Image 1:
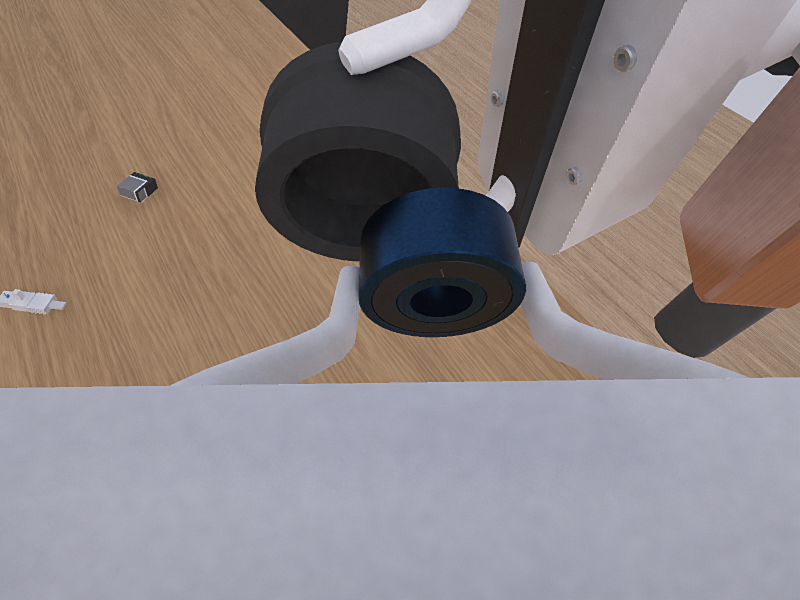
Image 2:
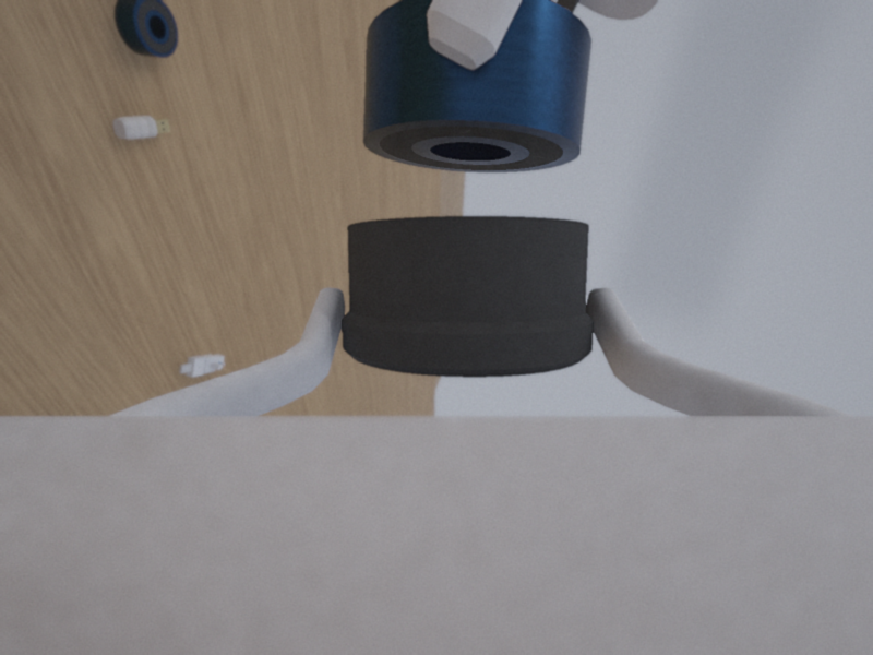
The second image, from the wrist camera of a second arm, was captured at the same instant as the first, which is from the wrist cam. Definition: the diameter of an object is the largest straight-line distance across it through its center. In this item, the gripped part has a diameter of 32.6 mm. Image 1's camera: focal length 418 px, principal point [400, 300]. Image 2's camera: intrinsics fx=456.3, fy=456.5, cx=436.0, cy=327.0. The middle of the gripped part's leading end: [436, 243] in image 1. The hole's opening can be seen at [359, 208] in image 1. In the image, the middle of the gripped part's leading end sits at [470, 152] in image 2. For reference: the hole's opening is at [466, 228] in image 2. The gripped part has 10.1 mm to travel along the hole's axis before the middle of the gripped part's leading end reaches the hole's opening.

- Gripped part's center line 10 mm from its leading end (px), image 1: [439, 282]
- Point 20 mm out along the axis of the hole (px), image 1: [355, 285]
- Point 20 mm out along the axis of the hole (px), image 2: [467, 119]
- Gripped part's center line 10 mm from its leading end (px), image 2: [474, 82]
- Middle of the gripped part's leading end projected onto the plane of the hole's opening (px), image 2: [469, 219]
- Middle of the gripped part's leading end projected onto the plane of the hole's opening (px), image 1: [434, 206]
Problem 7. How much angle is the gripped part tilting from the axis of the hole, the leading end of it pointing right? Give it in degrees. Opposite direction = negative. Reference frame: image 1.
-0.8
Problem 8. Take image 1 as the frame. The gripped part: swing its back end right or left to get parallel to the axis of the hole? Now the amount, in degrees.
0.8° left
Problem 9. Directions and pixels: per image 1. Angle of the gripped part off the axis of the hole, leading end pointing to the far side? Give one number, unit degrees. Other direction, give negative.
3.5
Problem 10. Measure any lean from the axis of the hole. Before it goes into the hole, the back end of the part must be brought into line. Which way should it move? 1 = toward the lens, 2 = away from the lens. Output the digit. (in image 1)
2
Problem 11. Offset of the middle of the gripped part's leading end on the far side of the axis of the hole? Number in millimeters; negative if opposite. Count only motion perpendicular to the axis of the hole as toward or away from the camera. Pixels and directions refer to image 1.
-0.5
